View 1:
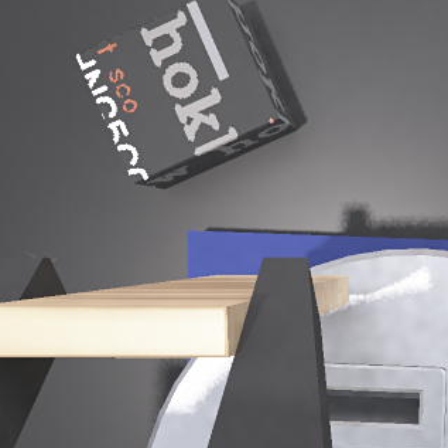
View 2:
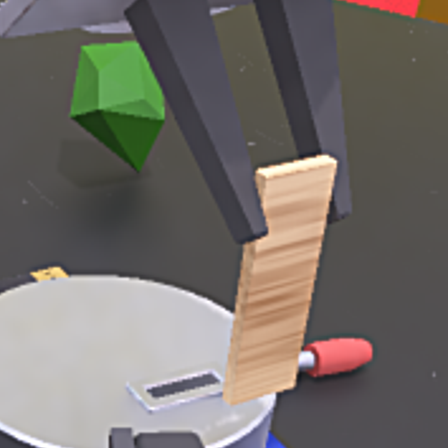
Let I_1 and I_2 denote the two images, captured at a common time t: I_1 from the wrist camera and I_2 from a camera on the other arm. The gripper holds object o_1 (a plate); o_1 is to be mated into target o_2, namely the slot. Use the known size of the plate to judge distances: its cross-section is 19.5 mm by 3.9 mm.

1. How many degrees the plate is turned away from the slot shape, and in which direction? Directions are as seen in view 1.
2° counterclockwise
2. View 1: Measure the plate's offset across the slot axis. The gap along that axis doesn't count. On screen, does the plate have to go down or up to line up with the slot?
Down
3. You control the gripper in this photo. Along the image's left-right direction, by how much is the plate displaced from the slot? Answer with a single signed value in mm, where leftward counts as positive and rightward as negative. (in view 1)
+9 mm
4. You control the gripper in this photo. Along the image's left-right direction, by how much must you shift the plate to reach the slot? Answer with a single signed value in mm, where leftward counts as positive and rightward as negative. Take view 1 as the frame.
-9 mm
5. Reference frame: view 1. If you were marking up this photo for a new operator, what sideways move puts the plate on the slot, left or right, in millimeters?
Right, 9 mm
